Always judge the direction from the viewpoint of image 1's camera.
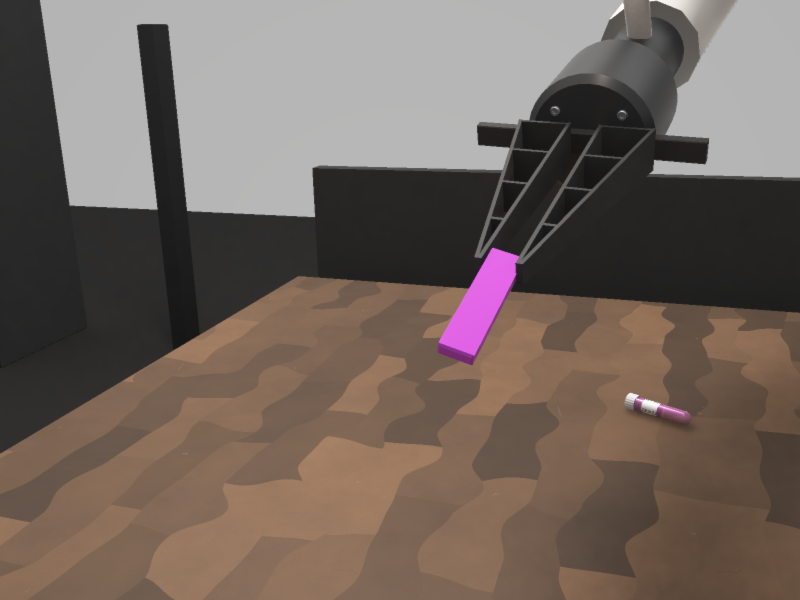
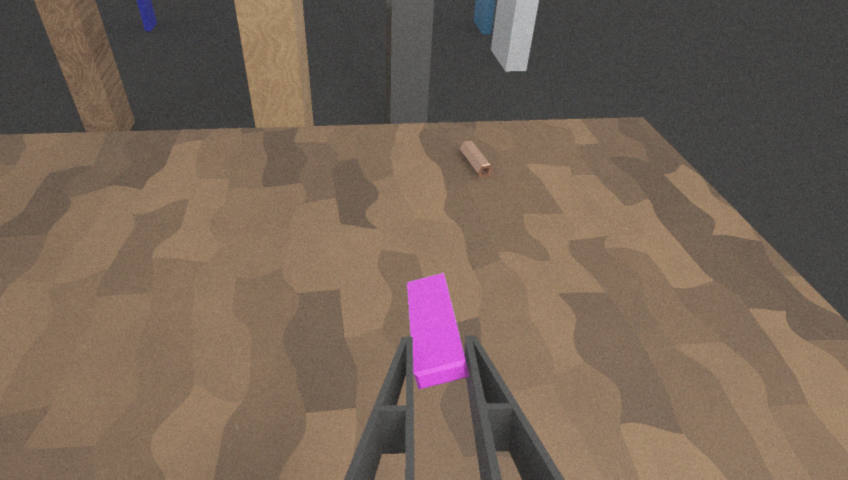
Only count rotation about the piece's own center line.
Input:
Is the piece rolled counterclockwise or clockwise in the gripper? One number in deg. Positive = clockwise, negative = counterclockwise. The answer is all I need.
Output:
14
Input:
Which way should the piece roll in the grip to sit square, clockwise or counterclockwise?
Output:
counterclockwise
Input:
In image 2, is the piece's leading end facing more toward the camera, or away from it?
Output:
away
